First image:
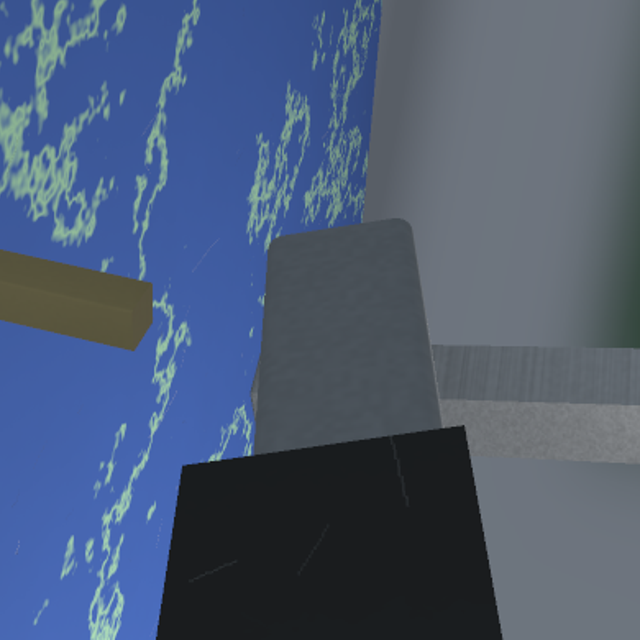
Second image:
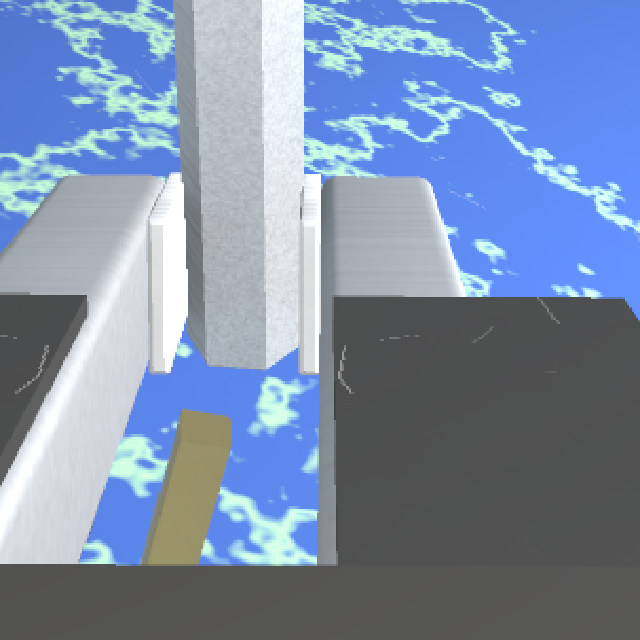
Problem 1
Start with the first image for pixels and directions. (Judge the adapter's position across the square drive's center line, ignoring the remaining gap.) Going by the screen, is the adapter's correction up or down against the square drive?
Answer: The correction is up on the screen.
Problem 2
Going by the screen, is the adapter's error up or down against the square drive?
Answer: The error is down on the screen.
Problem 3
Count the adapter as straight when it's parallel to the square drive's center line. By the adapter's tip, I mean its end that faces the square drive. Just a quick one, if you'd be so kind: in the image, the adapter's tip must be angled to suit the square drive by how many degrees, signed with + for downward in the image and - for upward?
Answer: -11°
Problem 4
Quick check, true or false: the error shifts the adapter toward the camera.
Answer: True
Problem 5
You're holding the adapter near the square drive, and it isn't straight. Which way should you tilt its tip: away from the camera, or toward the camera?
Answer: toward
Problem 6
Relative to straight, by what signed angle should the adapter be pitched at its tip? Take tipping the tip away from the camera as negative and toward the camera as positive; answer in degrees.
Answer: +10°
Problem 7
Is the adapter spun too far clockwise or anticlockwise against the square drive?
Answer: anticlockwise
